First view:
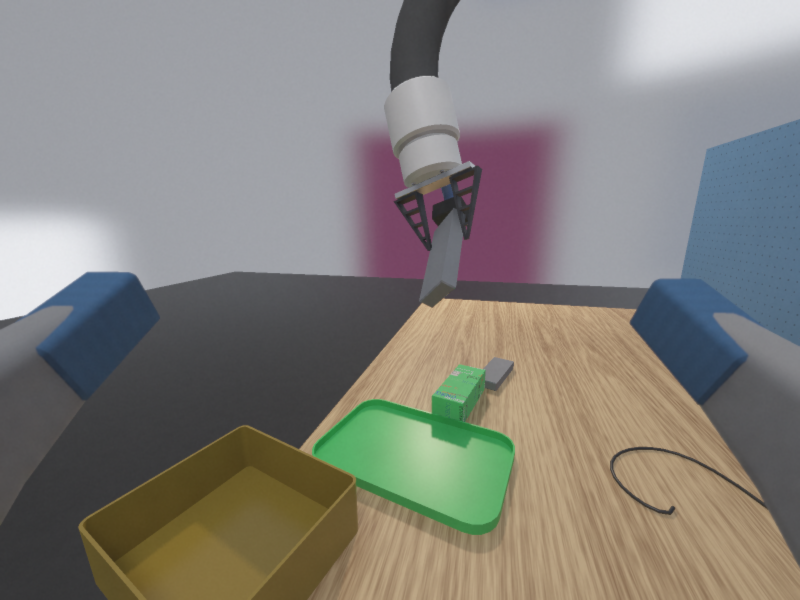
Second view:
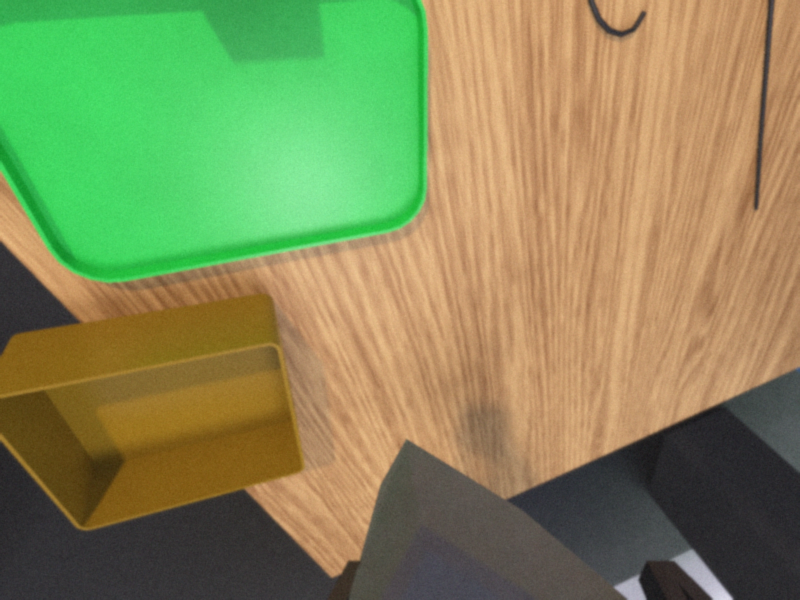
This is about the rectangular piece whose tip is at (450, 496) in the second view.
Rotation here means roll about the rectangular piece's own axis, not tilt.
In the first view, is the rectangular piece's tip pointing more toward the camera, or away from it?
toward
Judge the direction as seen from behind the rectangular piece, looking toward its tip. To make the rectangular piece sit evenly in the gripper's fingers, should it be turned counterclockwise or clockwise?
counterclockwise
